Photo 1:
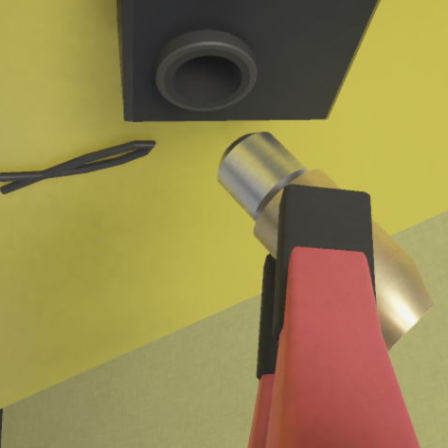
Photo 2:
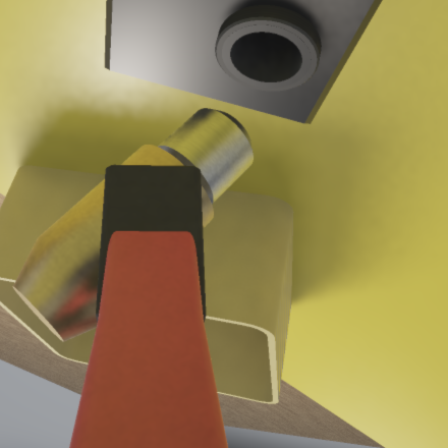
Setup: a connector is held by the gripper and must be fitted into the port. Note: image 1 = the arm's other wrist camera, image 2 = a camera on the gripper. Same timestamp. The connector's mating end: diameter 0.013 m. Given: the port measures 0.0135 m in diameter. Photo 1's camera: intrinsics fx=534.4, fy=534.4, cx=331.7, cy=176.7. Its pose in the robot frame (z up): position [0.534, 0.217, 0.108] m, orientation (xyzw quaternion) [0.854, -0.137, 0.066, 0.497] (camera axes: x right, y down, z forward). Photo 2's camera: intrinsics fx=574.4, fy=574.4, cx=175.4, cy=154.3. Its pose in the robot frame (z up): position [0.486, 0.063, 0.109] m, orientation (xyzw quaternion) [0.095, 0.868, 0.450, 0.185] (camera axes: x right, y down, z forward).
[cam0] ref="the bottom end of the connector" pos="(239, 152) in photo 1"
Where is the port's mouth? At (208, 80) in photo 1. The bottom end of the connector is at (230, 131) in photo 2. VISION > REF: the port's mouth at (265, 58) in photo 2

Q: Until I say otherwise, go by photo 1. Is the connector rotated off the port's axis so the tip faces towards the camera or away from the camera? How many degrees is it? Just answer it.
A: Towards, 3 degrees
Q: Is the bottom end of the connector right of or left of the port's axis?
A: Right
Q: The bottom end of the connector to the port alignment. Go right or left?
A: Left
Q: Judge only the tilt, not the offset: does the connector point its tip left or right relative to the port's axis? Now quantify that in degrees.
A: Left, 29 degrees
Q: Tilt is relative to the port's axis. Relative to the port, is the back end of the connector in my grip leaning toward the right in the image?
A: Yes
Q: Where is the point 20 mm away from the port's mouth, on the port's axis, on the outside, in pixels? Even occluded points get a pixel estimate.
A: (222, 163)
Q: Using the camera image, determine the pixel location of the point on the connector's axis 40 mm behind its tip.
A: (397, 315)
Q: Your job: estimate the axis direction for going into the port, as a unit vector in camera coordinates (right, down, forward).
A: [-0.25, -0.83, 0.50]
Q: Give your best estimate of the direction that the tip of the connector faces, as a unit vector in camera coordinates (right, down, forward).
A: [-0.68, -0.66, 0.31]
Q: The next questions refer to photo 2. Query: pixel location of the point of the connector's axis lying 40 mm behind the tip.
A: (53, 299)
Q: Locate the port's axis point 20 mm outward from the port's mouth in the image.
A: (247, 144)
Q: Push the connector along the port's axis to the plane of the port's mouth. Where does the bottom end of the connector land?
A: (248, 55)
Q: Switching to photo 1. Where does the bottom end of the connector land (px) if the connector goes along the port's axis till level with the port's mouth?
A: (224, 78)
